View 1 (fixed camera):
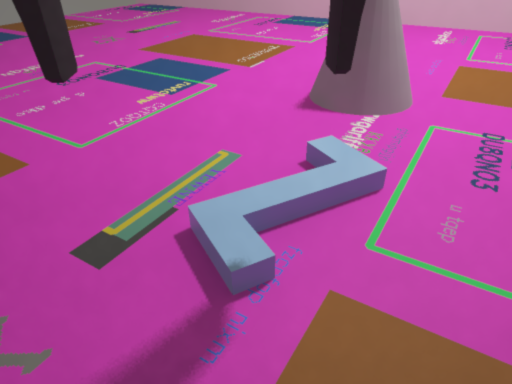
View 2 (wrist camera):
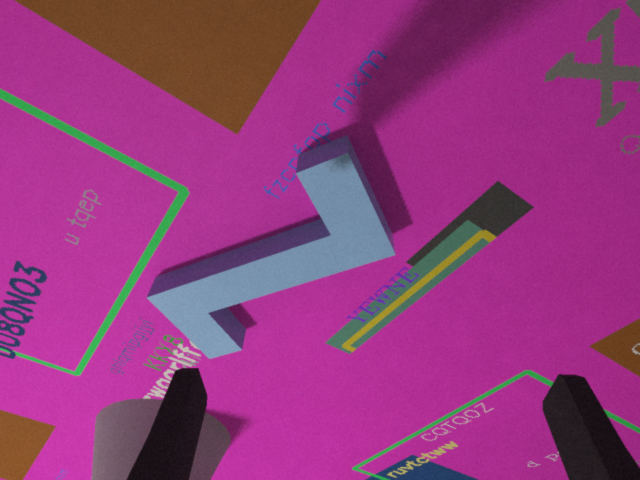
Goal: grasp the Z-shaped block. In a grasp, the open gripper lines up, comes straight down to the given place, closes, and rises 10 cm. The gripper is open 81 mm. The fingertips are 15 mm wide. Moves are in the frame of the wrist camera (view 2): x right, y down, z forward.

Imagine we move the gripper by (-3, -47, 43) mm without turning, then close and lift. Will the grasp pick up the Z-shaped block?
Yes

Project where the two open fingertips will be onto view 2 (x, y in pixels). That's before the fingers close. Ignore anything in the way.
(226, 201) and (471, 202)

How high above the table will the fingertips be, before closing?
7 mm
